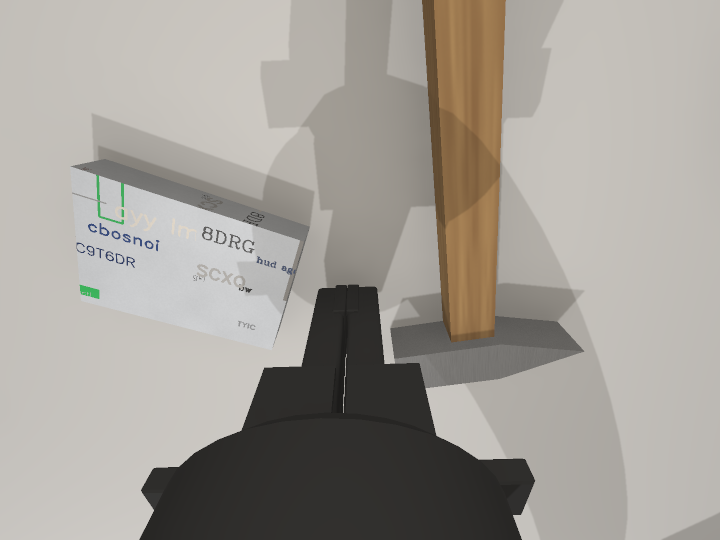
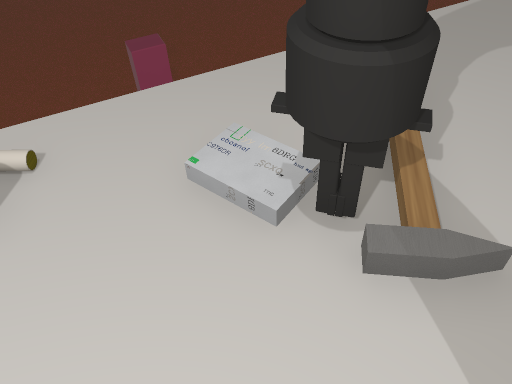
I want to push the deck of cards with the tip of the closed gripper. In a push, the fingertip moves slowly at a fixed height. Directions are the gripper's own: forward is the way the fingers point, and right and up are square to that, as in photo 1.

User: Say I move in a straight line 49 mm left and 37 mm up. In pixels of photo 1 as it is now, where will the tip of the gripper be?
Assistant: (232, 240)

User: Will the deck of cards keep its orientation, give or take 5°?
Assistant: No.

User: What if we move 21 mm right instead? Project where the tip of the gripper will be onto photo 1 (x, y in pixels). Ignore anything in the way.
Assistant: (391, 304)
